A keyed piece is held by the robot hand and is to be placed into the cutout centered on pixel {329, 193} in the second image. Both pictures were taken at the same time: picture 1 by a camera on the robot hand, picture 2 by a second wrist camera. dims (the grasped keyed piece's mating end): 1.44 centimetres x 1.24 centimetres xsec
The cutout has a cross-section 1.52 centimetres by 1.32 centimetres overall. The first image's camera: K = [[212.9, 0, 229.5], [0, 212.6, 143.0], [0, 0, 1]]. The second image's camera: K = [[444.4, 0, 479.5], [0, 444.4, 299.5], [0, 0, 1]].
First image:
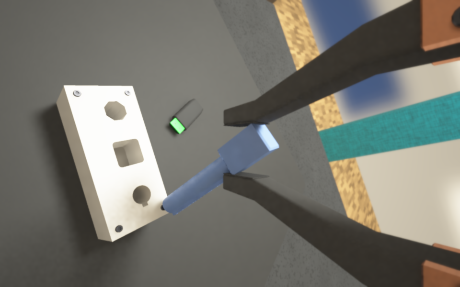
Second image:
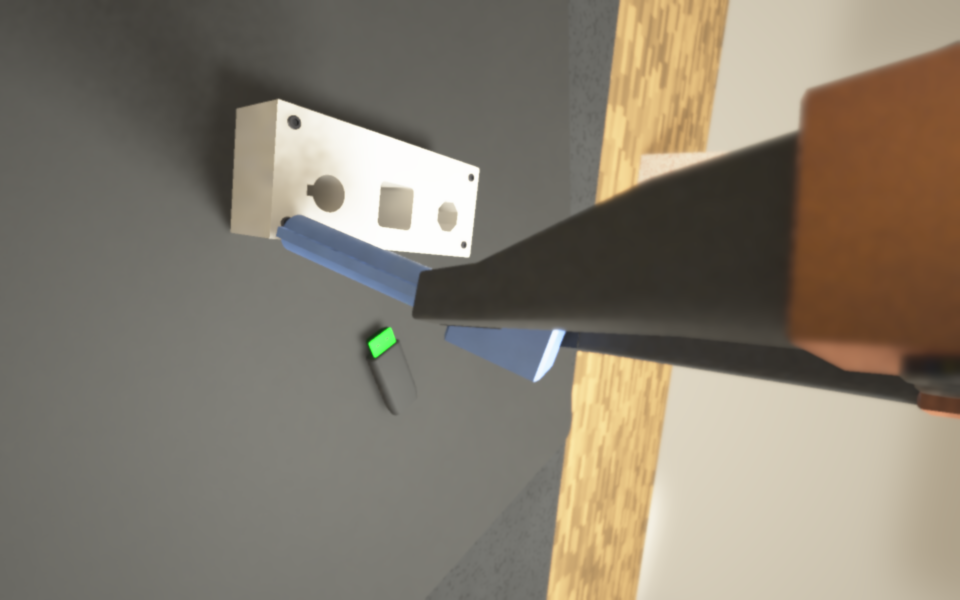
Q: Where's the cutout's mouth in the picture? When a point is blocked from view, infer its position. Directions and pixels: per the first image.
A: [142, 194]
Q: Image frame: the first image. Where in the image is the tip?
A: [169, 204]
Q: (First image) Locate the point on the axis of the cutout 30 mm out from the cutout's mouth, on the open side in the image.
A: [163, 190]
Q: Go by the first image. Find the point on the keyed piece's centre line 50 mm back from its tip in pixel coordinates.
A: [216, 171]
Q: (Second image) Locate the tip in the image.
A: [296, 232]
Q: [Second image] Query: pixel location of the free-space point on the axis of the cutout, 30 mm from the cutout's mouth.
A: [383, 195]
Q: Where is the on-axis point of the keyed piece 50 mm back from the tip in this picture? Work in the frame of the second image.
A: [424, 288]
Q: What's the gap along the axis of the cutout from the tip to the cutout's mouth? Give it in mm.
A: 5 mm
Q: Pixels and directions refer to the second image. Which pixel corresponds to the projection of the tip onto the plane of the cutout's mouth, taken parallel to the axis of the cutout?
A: [288, 231]
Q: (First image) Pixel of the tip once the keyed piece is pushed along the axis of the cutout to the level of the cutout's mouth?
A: [166, 205]
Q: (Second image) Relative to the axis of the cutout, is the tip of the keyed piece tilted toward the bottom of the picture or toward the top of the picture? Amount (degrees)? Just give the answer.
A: up, 15°
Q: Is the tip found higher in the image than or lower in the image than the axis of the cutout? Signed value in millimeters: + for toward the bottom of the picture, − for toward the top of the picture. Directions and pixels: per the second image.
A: +14
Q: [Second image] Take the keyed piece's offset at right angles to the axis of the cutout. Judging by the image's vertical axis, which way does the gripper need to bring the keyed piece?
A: Up
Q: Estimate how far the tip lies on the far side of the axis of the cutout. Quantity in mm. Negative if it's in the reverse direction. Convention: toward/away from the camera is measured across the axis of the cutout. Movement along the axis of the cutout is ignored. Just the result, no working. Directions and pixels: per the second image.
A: -15
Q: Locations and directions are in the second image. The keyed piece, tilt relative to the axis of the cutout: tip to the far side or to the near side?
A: near side
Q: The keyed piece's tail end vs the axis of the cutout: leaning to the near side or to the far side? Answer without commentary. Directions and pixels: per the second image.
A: far side
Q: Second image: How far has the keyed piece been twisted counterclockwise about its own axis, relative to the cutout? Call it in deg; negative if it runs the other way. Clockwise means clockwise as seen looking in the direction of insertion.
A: -1
